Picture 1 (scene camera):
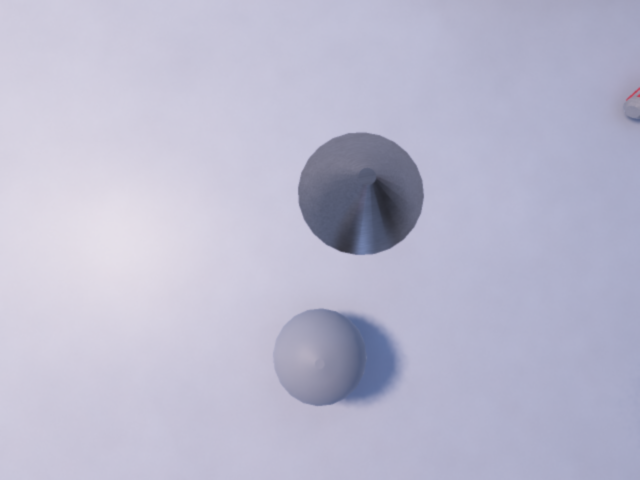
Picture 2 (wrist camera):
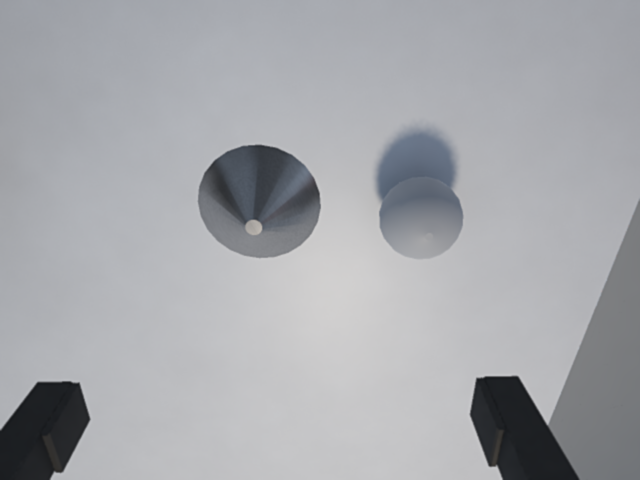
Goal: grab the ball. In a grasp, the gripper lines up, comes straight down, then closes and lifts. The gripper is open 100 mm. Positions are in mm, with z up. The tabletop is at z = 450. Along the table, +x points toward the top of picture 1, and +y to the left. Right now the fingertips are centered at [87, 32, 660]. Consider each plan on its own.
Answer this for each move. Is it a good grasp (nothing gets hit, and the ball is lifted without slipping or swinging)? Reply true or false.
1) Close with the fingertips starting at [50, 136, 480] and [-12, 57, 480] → true
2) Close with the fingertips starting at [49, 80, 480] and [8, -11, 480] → false
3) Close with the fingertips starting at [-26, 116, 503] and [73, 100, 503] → false
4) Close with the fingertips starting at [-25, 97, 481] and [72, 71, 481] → true
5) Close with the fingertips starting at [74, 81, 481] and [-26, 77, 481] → true
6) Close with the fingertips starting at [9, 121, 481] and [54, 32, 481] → true
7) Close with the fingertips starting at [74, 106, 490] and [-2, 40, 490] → false
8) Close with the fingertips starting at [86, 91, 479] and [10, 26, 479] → false
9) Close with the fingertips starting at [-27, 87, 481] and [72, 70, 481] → true
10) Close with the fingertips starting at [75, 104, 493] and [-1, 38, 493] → false
